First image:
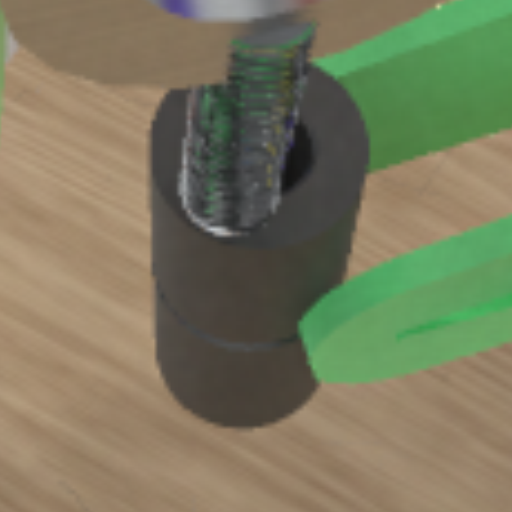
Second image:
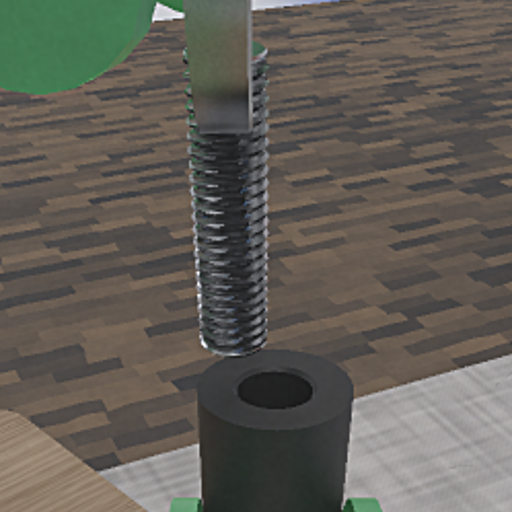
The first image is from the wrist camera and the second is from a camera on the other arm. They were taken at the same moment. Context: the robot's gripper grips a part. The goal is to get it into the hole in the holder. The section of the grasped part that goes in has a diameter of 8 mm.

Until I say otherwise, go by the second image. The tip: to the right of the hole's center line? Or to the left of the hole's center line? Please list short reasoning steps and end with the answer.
Tip at (233, 341), hole at (275, 386)
Gap along the axis ≈ 3.5 mm
Pushed straight in, it lands at (234, 369)
Its miss has a component of 41.0 px left
Scale that way ≈ 8.48 px/mm
Offset = 41.0 / 8.48 = 4.8 mm
=> left

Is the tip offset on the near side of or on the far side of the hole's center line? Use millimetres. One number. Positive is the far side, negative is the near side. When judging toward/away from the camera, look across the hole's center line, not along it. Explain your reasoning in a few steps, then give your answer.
The second image: tip at (233, 341), hole at (275, 386)
The first image: tip at (228, 191), hole at (259, 145)
Let g be the gap along the axis, d the offset away from the second image's camera, and s the offset to the right in the second image
s ≈ -4.8 mm
In the second image it looks 5.1 mm out along the axis: 0.87 g + 0.5 d + 0.01 s = 5.1
In the first image it looks -2.1 mm across the axis (right is positive): -0.93 d - 0.37 s = -2.1
Solving: g = 3.5 mm, d = 4.2 mm
=> 4.2

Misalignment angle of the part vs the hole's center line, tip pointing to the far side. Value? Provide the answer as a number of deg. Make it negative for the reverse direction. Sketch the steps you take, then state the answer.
If it were straight, the part would be seen about 63° from end-on
It's seen about 60° from end-on
Its rear end leans 63 - 60 = 3° to the near side, so its tip points to the far side
=> 3
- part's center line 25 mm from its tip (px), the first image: (256, 31)
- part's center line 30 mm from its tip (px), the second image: (224, 37)
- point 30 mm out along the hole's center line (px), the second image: (282, 90)
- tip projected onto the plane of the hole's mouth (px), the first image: (227, 210)
